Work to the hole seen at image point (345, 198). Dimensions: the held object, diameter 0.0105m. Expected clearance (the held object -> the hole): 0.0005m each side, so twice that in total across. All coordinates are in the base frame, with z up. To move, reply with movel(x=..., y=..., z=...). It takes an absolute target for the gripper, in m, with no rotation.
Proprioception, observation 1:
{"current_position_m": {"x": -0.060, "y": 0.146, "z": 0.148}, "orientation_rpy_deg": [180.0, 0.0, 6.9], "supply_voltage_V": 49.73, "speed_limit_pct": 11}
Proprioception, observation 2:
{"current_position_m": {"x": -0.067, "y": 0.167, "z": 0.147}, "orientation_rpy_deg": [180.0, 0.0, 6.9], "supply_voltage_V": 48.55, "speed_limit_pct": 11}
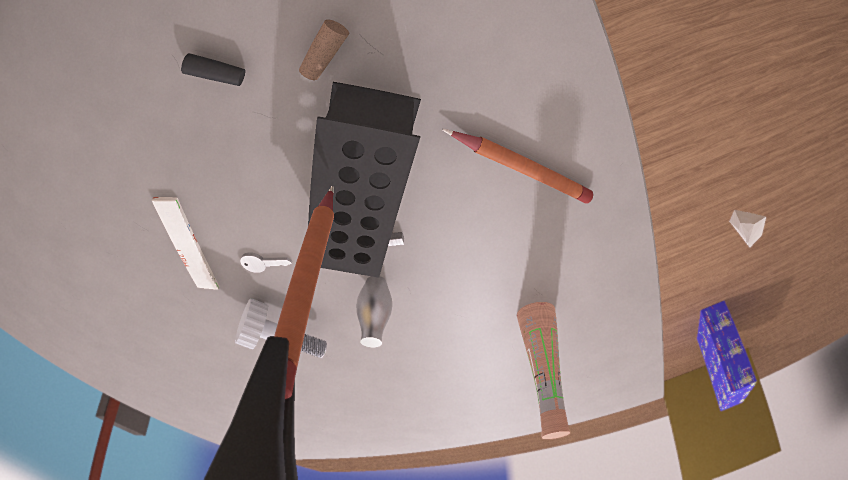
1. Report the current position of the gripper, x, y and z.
{"x": -0.067, "y": 0.167, "z": 0.147}

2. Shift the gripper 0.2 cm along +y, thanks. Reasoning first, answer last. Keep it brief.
Now at {"x": -0.067, "y": 0.167, "z": 0.147}
Move by {"x": 0.000, "y": 0.002, "z": 0.000}
x: -0.067 + 0.000 = -0.067
y: 0.167 + 0.002 = 0.169
z: 0.147 + 0.000 = 0.147
=> movel(x=-0.067, y=0.169, z=0.147)

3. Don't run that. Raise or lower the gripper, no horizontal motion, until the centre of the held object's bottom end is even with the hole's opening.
movel(x=-0.067, y=0.167, z=0.142)
